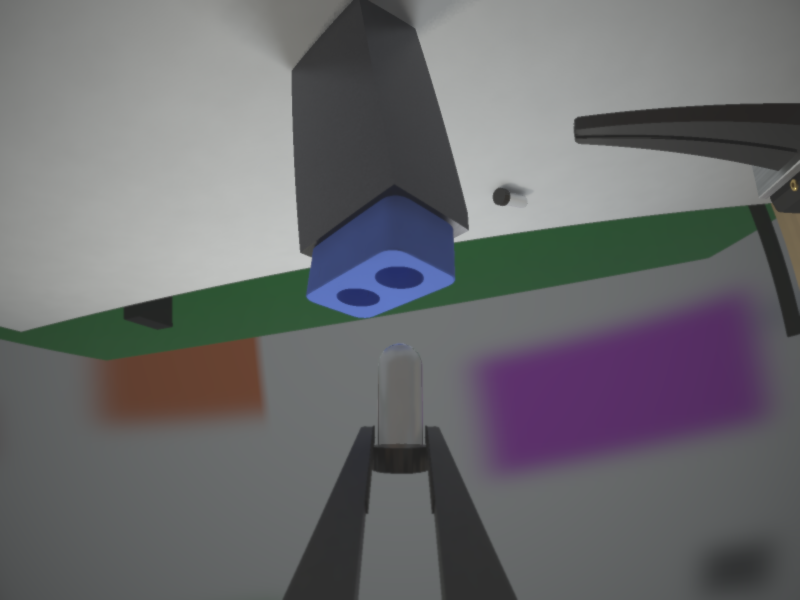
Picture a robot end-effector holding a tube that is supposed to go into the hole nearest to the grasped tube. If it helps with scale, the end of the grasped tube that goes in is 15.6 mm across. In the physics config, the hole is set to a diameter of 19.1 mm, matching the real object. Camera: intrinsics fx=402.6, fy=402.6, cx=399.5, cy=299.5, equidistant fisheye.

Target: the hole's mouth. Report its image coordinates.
[399, 278]
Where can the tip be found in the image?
[400, 344]
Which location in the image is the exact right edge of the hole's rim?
[424, 279]
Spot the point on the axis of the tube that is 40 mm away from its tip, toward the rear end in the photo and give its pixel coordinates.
[400, 457]
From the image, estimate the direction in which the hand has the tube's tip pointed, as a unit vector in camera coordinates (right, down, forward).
[0.00, -0.96, 0.27]
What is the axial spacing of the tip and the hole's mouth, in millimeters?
27.3 mm
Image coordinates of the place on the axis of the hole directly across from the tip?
[396, 345]
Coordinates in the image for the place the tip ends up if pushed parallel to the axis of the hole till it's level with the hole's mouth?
[402, 275]
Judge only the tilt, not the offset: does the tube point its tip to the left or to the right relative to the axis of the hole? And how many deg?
left, 2 degrees
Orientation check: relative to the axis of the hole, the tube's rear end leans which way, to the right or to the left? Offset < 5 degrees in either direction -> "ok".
ok
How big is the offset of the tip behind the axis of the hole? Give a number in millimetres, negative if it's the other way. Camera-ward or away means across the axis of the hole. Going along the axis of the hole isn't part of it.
-2.4
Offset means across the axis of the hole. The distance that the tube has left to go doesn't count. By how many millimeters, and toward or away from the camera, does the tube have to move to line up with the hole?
2.4 mm away from the camera.
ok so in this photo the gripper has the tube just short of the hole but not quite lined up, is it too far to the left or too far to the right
too far to the right
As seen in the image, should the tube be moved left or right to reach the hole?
Left
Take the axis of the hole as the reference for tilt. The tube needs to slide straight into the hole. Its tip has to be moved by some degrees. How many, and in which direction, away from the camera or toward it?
8 degrees, away from the camera.
